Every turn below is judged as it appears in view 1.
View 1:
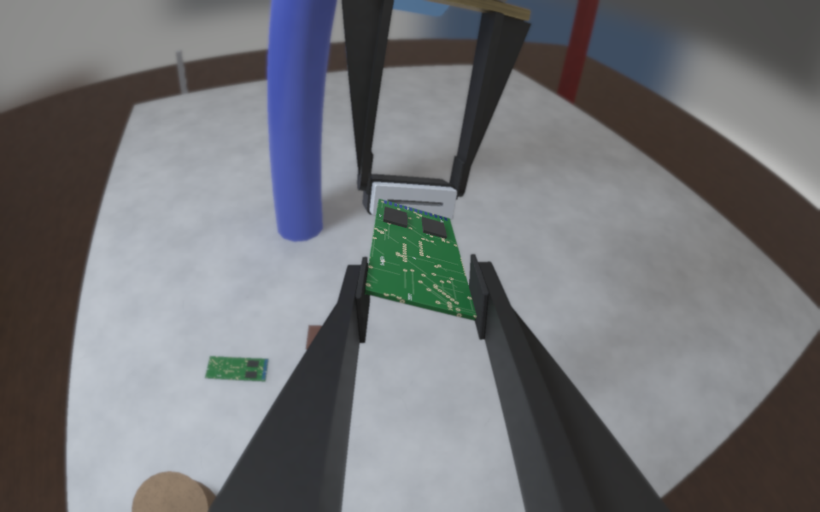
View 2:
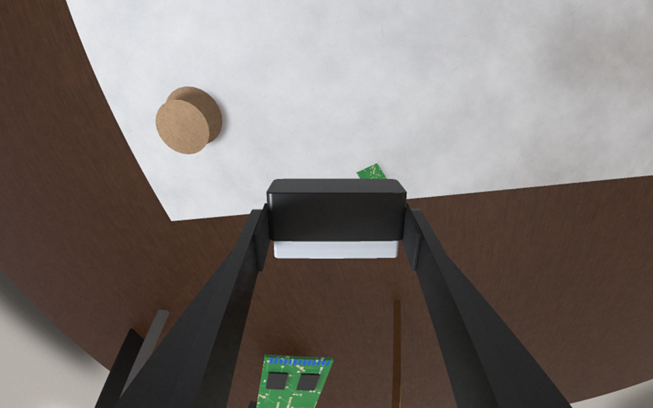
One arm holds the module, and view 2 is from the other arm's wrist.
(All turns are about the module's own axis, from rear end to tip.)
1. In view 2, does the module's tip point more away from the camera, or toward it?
Toward
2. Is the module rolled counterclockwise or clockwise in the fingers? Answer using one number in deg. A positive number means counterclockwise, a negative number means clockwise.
-18
